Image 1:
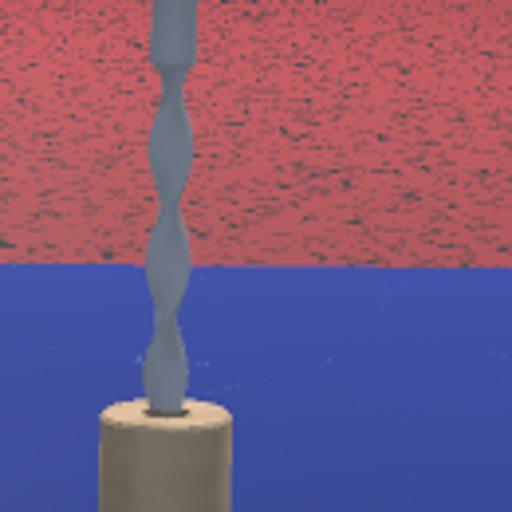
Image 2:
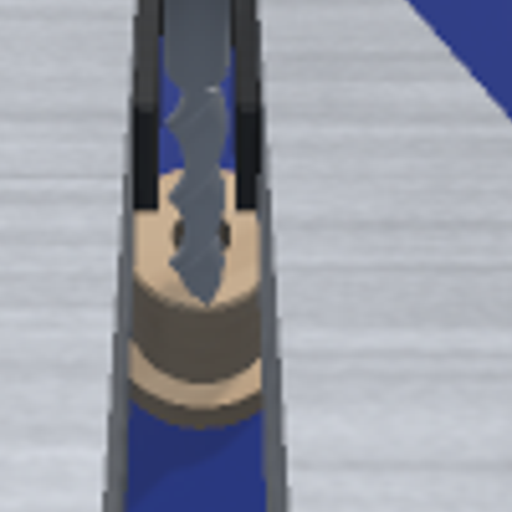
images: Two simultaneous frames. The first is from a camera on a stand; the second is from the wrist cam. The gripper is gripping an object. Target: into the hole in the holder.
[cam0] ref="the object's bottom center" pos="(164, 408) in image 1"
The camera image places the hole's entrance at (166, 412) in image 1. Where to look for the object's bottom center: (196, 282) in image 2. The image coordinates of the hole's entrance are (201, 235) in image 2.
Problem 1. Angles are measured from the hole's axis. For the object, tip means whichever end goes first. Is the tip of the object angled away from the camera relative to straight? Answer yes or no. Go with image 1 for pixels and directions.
no
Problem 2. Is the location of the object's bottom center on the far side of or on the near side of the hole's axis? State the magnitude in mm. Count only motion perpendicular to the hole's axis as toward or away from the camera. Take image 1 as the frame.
Near side, 4.7 mm
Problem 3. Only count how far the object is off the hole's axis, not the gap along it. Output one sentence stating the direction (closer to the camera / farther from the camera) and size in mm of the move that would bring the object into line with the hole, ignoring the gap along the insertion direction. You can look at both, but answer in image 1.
Move it 4.7 mm farther from the camera.
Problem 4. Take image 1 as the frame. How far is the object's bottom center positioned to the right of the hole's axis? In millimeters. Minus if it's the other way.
-0.2
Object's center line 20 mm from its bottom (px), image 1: (169, 197)
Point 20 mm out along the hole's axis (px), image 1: (170, 207)
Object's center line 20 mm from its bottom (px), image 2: (196, 157)
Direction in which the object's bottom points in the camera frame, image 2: [0.00, 0.56, 0.83]
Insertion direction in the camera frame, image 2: [0.00, 0.53, 0.85]
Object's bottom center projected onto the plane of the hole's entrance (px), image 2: (196, 289)
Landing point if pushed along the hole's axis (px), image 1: (164, 424)
